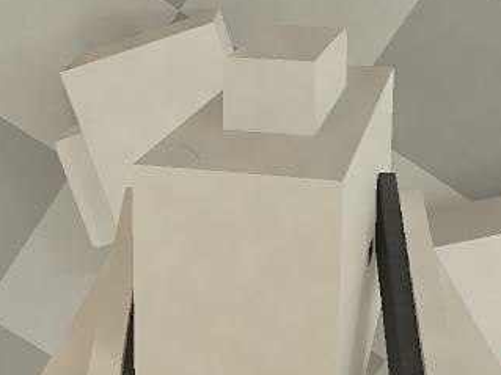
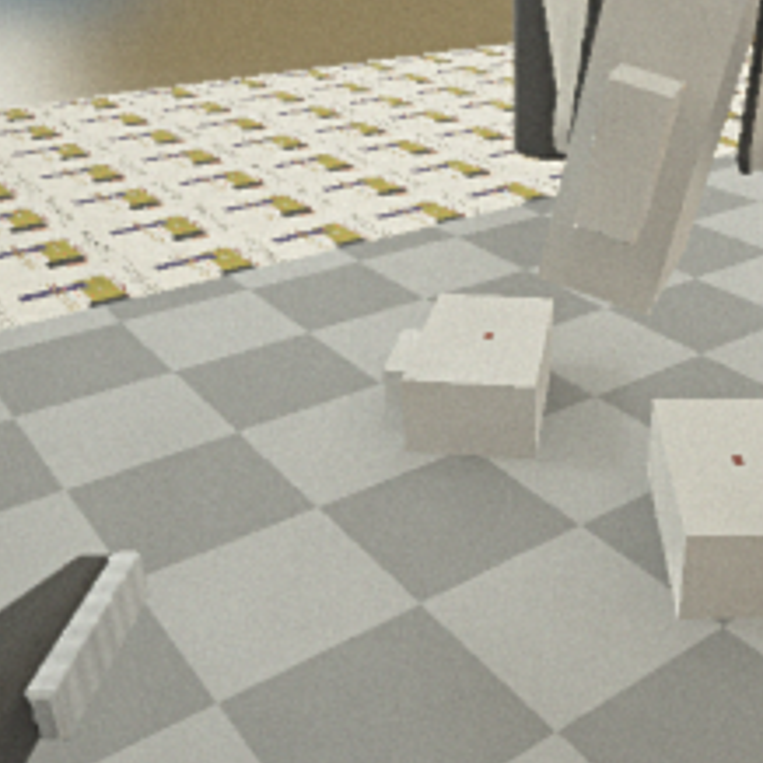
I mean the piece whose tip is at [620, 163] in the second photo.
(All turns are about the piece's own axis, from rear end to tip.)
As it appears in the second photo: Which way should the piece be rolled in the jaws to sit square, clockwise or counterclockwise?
counterclockwise
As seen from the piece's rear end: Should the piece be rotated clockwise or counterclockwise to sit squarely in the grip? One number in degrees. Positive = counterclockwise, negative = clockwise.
-12.3
